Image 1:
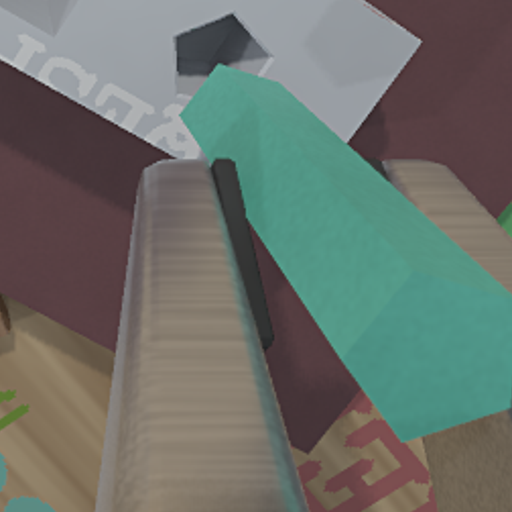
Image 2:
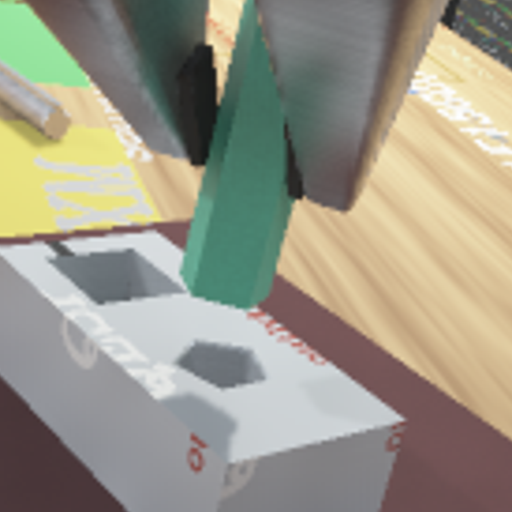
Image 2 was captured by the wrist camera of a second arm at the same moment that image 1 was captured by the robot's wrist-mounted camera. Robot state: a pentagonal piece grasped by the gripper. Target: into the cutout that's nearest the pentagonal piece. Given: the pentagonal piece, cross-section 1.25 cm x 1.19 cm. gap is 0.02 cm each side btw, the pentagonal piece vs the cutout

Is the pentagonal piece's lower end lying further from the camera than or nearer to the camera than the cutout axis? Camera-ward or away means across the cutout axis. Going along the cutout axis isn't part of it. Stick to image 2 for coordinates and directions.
Nearer
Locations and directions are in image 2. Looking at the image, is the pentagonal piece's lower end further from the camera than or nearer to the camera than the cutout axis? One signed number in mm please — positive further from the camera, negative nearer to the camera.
-1
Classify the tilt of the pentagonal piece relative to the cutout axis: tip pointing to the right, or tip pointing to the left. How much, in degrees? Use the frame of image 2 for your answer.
3.2 deg left
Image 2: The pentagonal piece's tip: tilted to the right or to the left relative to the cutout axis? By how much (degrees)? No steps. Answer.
3.2 deg left
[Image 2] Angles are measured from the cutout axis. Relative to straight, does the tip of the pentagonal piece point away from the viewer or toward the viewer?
toward
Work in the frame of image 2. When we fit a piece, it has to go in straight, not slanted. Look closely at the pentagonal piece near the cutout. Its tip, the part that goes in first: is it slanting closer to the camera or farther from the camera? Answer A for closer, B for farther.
A
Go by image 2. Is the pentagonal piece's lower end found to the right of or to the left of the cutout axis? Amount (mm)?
2 mm left
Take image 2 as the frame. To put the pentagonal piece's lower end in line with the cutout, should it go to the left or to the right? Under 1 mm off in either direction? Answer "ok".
Right
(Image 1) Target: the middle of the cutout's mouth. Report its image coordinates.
[219, 63]
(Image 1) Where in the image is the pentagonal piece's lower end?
[233, 114]
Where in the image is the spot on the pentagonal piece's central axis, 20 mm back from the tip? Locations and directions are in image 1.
[304, 199]
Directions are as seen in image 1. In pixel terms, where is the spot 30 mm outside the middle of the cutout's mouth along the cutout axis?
[307, 190]
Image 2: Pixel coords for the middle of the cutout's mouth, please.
[222, 363]
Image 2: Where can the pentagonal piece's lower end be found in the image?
[222, 289]
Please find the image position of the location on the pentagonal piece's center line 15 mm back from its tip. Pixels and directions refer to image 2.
[250, 181]
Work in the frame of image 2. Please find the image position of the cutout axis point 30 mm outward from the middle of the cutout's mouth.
[263, 155]
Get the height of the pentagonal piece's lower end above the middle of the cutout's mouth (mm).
11
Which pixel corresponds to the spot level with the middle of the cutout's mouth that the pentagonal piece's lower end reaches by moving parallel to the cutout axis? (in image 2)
[208, 364]
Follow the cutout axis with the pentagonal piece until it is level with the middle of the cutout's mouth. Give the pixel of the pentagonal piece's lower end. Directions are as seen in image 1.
[208, 74]
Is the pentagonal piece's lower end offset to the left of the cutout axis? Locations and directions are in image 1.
Yes
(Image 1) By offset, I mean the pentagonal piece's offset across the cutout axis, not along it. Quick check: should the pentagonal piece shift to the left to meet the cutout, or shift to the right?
It should shift to the right.
